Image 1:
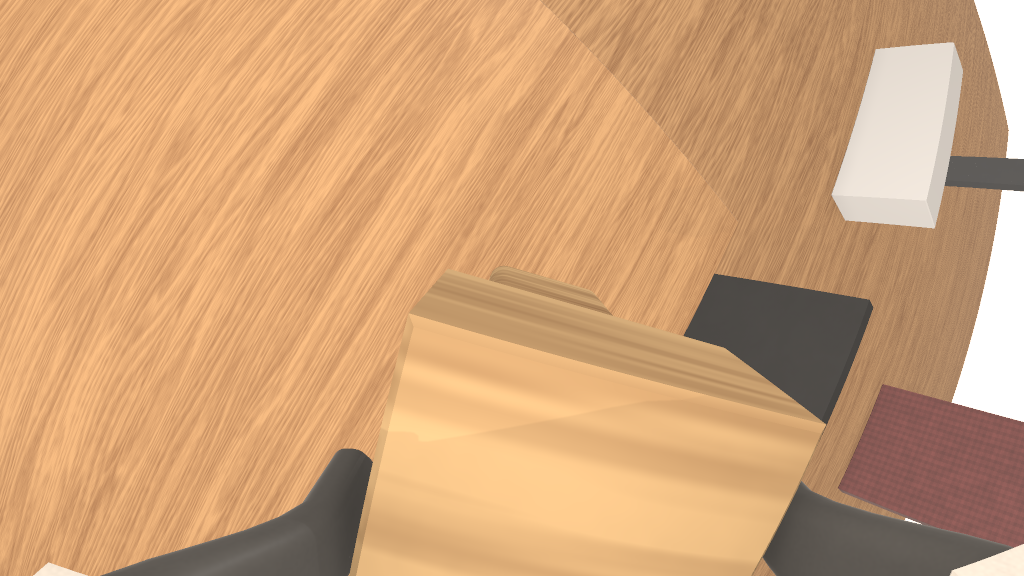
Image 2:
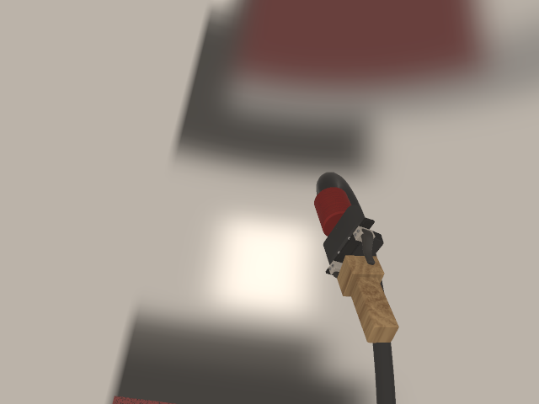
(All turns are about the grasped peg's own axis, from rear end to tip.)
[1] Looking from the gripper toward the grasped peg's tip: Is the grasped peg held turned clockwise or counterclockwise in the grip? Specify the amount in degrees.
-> 16° clockwise
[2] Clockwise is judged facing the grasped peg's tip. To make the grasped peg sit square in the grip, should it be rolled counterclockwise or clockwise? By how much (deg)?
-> 16° clockwise
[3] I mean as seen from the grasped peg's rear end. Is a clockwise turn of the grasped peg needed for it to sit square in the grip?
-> No
